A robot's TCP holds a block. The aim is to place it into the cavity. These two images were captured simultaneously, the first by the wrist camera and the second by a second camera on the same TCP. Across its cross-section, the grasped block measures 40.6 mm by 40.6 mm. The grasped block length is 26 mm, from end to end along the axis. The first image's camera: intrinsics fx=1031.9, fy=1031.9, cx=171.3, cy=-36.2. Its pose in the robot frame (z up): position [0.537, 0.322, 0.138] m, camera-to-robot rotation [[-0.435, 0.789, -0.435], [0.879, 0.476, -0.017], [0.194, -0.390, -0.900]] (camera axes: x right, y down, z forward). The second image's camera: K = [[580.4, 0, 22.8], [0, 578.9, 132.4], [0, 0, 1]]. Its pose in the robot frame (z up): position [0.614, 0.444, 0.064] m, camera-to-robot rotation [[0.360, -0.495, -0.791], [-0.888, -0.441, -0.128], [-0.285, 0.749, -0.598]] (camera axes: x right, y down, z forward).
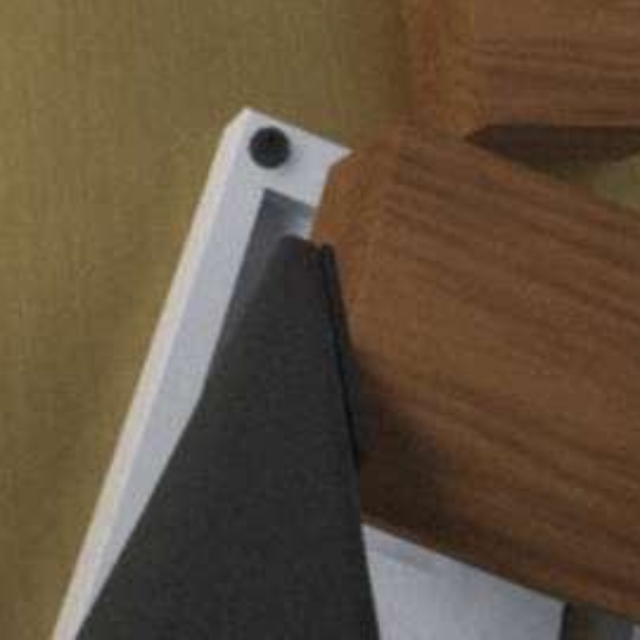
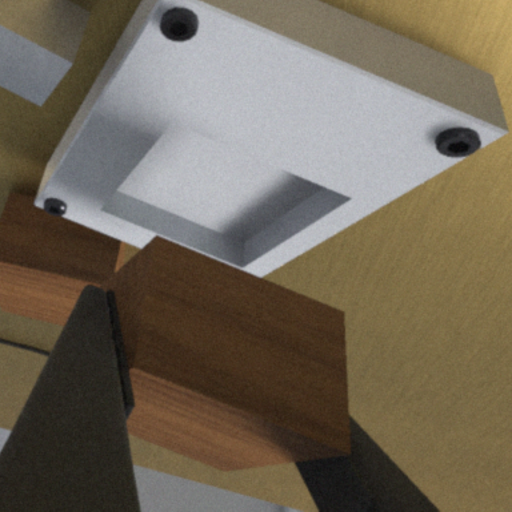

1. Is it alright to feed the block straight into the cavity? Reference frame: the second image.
Yes. It's lined up and straight, so push it straight in.
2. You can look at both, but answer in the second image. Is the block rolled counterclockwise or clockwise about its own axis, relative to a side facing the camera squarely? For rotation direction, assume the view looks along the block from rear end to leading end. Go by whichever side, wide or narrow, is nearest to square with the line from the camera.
clockwise
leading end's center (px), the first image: (431, 368)
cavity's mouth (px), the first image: (355, 374)
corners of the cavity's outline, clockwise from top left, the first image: (265, 186), (513, 287), (456, 583), (175, 472)
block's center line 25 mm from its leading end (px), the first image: (528, 359)
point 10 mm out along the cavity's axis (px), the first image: (379, 371)
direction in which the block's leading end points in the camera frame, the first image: [-0.20, 0.39, 0.90]
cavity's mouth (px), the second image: (211, 205)
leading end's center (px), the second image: (199, 304)
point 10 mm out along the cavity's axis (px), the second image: (207, 238)
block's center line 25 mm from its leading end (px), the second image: (186, 420)
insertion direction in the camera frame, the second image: [0.29, -0.75, 0.60]
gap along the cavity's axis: 27.4 mm
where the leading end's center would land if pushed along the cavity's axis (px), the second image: (210, 204)
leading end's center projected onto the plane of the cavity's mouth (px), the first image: (356, 375)
